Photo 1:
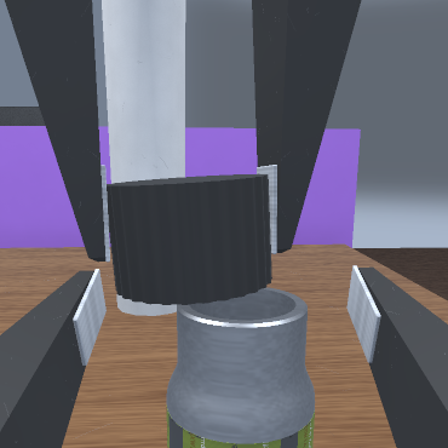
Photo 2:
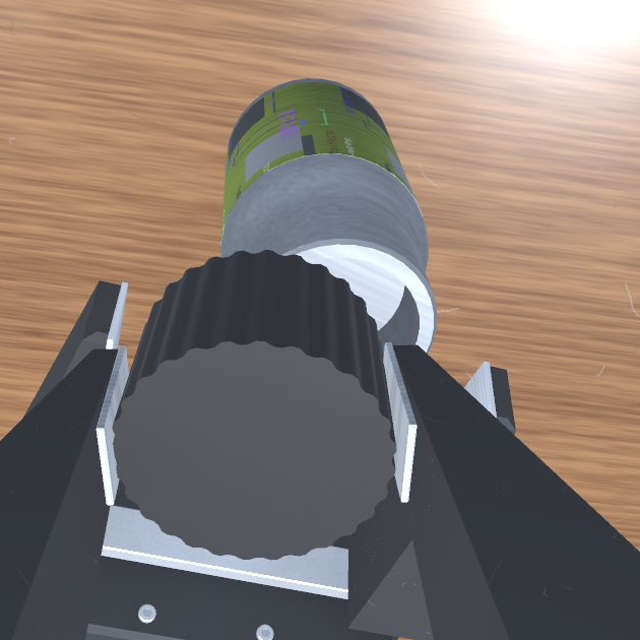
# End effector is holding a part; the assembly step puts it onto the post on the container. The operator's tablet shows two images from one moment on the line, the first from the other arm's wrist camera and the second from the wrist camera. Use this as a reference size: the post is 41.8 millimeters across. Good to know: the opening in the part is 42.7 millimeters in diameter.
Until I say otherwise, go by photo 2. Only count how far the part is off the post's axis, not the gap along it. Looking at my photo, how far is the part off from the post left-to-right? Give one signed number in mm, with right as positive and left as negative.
-15.6 mm
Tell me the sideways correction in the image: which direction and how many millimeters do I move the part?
Right, 15.6 mm
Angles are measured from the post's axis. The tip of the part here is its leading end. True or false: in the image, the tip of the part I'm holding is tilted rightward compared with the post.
True
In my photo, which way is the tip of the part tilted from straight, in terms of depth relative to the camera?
Away from the camera
